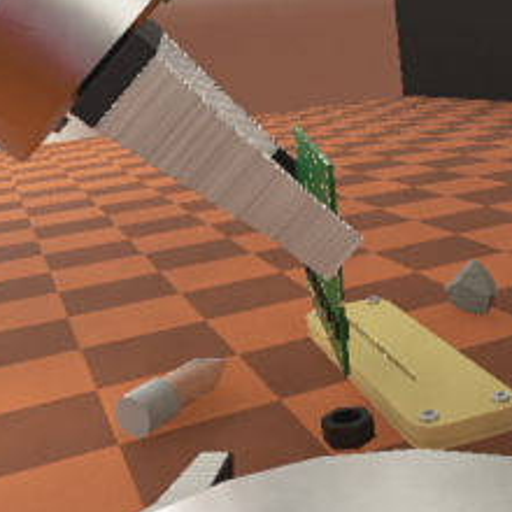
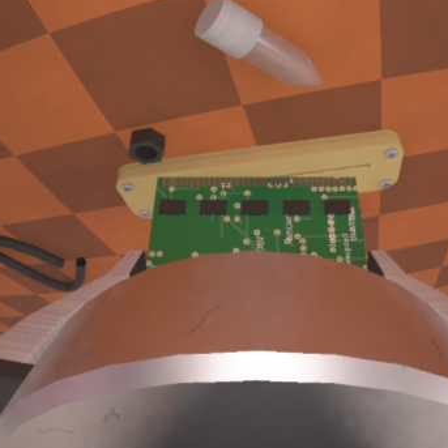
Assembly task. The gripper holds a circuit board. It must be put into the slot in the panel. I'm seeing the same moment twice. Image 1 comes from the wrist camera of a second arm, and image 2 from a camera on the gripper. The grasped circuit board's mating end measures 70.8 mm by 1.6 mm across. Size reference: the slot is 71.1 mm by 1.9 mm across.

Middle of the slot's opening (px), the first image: (376, 344)
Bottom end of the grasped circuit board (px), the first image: (326, 330)
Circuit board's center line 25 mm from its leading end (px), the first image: (320, 255)
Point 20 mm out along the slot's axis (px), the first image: (370, 287)
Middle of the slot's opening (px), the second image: (281, 177)
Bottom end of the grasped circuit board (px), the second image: (256, 177)
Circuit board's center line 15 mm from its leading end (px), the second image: (256, 215)
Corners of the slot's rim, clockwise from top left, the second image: (197, 186), (366, 164), (366, 167), (198, 188)
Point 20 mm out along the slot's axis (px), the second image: (286, 220)
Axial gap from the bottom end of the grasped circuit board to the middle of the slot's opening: 11.6 mm
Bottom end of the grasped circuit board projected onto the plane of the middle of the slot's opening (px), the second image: (254, 152)
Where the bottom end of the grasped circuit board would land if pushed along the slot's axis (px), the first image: (331, 364)

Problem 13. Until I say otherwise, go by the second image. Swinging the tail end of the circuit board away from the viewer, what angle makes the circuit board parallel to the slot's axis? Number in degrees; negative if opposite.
-1.5

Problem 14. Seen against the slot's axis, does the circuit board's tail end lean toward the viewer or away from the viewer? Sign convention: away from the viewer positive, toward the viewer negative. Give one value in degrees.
1.5

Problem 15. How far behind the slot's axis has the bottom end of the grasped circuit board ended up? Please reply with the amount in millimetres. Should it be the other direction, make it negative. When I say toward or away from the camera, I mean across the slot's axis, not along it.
-18.0

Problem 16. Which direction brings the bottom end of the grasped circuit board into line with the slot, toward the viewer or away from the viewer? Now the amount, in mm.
18.0 mm away

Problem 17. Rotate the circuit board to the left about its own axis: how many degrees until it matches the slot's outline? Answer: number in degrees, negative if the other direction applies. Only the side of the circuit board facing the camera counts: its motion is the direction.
7.6

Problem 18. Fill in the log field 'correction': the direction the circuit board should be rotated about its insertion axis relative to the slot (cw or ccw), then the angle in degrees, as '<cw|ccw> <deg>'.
ccw 7.6

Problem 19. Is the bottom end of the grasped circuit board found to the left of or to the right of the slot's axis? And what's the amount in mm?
9.5 mm left

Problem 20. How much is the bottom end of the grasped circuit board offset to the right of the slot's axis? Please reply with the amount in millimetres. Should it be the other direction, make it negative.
-9.5

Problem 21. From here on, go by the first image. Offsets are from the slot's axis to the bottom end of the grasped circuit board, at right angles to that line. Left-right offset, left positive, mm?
15.5 mm
